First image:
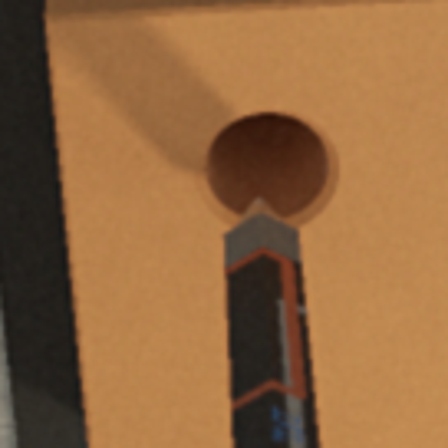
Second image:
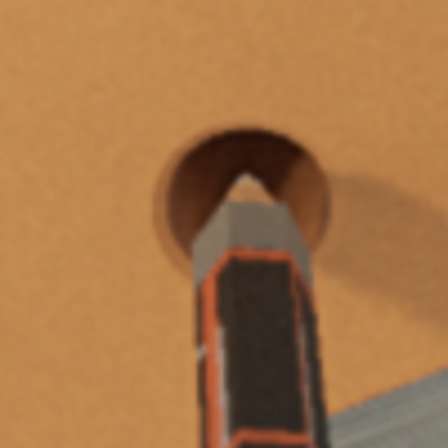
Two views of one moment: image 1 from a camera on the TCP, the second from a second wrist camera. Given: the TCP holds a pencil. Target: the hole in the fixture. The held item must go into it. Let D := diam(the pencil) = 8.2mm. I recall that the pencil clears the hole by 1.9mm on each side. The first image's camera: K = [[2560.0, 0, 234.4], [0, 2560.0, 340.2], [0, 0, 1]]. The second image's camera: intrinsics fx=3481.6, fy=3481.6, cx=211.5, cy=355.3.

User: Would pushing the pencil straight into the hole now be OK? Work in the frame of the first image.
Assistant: No. Tilt the pencil's tail end 4 degrees away from the camera, pivoting on its leading end. Move the pencil 3 mm towards the camera. Then slide it straight in.
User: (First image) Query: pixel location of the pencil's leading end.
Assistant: (258, 202)
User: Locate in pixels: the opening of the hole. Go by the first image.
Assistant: (267, 172)
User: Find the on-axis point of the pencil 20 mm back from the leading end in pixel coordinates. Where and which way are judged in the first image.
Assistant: (265, 298)
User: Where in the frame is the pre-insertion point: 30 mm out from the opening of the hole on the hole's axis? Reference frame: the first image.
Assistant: (279, 340)
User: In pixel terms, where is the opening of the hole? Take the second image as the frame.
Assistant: (248, 210)
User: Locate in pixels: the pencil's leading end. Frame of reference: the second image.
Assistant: (246, 180)
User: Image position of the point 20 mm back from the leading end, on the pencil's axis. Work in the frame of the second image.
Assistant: (255, 312)
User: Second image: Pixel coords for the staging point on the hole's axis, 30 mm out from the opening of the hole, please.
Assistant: (250, 389)
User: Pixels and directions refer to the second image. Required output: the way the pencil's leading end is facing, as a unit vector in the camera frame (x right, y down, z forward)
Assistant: [-0.02, -0.48, 0.88]
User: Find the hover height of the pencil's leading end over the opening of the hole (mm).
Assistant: 1
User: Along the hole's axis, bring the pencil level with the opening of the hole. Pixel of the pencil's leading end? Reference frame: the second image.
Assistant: (246, 174)
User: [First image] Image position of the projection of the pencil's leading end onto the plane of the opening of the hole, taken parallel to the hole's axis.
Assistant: (258, 196)
